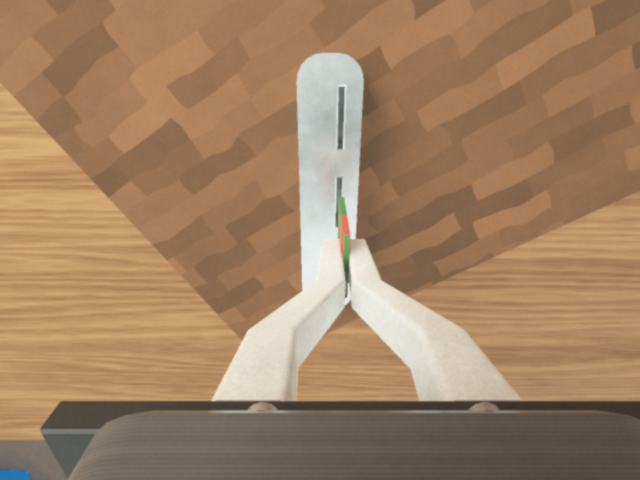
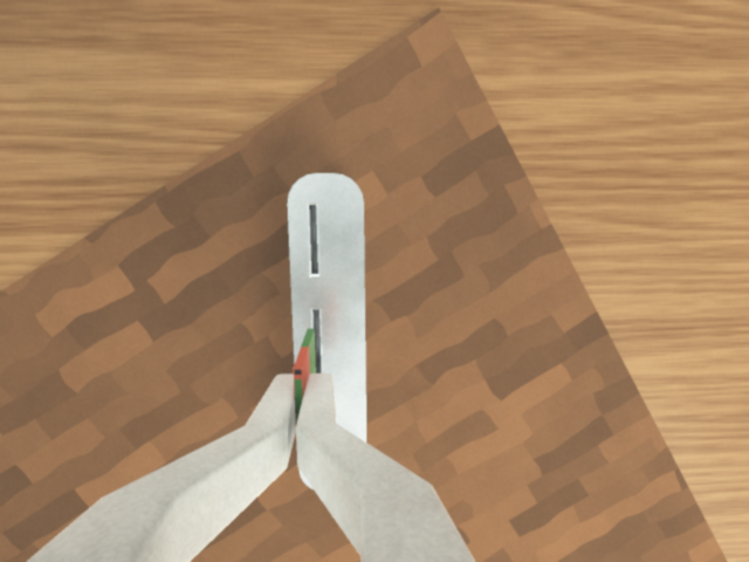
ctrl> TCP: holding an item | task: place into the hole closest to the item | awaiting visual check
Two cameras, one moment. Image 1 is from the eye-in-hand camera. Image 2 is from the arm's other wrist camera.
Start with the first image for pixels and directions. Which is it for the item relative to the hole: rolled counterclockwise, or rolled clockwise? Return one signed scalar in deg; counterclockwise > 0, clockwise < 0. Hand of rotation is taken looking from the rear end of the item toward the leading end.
0

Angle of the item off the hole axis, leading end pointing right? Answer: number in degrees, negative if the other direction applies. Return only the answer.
-1

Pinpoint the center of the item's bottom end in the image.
(340,225)

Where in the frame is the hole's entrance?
(338,204)

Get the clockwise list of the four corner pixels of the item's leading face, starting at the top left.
(338,196), (344,196), (342,251), (337,251)

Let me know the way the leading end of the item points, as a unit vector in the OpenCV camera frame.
[0.00, -0.46, 0.89]

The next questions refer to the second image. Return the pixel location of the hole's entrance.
(317,342)

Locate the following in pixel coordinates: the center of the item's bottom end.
(312,365)

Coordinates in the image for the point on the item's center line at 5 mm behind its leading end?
(310,371)

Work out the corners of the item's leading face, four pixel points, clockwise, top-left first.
(307,328), (314,327), (316,401), (310,401)

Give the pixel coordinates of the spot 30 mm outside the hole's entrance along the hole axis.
(309,375)

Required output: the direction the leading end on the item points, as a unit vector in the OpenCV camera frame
[-0.06, -0.18, 0.98]

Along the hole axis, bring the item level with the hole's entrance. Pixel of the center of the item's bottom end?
(317,342)

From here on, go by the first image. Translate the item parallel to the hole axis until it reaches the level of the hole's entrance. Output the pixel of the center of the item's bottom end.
(338,204)
